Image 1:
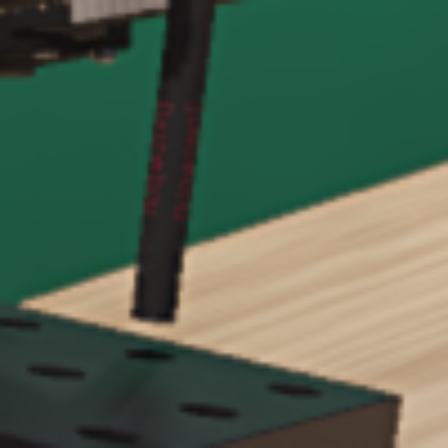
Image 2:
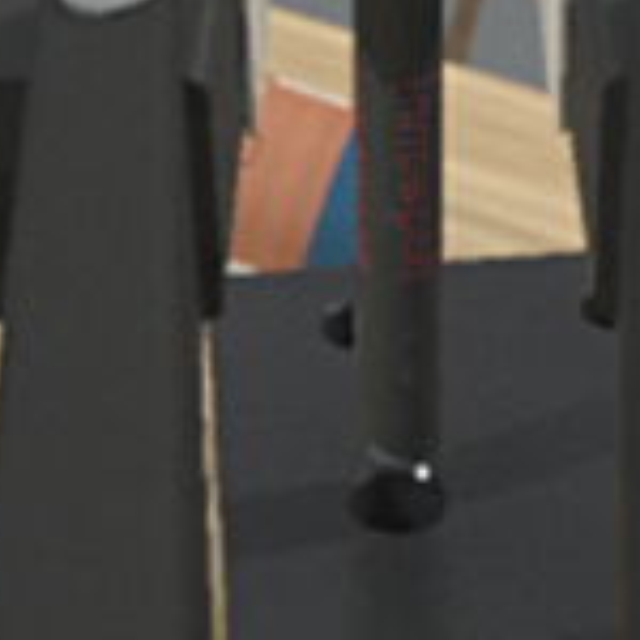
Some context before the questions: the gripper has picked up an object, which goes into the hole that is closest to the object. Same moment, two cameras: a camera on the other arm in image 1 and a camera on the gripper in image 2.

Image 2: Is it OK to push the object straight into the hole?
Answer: Yes. It's lined up and straight, so slide it straight in.
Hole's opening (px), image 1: (148, 355)
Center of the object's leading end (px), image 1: (153, 320)
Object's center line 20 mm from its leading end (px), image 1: (169, 185)
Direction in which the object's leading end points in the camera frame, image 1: [-0.11, 0.98, 0.15]
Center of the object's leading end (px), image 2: (398, 438)
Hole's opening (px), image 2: (398, 498)
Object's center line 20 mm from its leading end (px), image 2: (398, 206)
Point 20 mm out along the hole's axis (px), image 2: (397, 269)
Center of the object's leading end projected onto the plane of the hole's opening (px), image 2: (398, 498)
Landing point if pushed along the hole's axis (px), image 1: (148, 355)
